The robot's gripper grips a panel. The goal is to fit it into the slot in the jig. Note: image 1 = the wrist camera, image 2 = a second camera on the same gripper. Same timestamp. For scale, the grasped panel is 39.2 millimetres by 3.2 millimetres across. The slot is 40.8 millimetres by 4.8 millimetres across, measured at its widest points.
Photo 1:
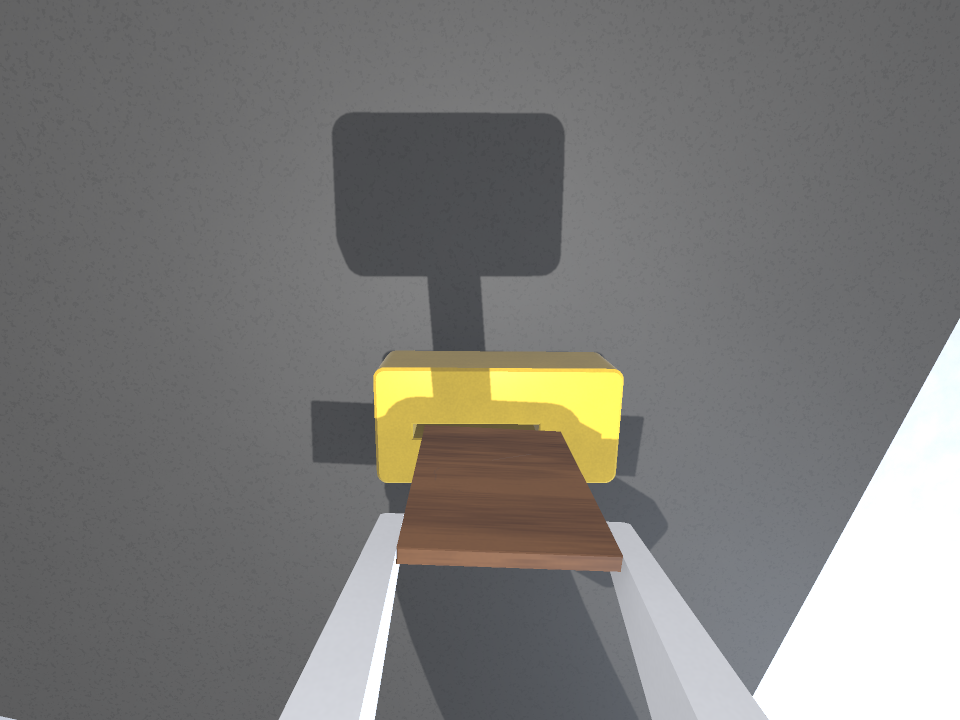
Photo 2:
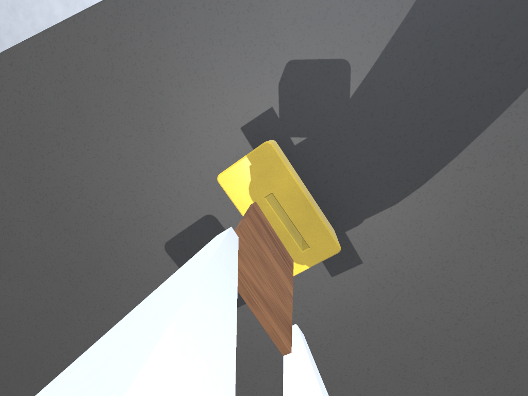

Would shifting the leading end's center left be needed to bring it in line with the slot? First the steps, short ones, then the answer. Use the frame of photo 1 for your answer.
Leading end at [492, 433], slot at [476, 431]
Gap along the axis ≈ 16.1 mm
Pushed straight in, it lands at [490, 414]
Its miss has a component of 15.6 px right
Scale that way ≈ 3.1 px/mm
Offset = 15.6 / 3.1 = 5.0 mm
Answer: Yes
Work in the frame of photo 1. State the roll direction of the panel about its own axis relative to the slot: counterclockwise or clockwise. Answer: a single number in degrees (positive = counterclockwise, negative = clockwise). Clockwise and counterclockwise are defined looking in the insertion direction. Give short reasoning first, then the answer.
Across its leading end, its midline runs from [424, 430] to [560, 436]
Matched to the slot, that would run from [424, 433] to [560, 433]
So it's rolled about 3° clockwise
Answer: -3
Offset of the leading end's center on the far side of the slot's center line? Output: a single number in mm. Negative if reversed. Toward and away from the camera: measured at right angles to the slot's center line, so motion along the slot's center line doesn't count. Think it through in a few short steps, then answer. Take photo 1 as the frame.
Photo 1: leading end at [492, 433], slot at [476, 431]
Photo 2: leading end at [272, 233], slot at [287, 223]
Let g be the gap along the axis, d the offset away from photo 1's camera, and s the offset to the right in photo 1
s ≈ 5.0 mm
In photo 1 it looks 0.7 mm out along the axis: 0.37 g + 0.93 d - 0.04 s = 0.7
In photo 2 it looks 6.0 mm out along the axis: 0.36 g - 0.65 d - 0.67 s = 6.0
Solving: g = 16.1 mm, d = -5.5 mm
Answer: -5.5
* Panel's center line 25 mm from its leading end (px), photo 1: [498, 472]
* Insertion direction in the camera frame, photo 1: [-0.03, -0.23, 0.97]
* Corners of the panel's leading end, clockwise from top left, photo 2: [250, 204], [255, 201], [293, 260], [288, 263]
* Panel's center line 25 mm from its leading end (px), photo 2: [267, 255]
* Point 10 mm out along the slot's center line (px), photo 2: [286, 229]
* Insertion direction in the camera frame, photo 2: [0.13, -0.26, 0.96]
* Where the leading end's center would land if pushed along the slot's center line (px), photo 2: [275, 222]
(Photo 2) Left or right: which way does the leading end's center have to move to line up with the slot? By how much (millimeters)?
7.4 mm right
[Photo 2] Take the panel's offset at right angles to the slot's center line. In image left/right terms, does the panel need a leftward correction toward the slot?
No
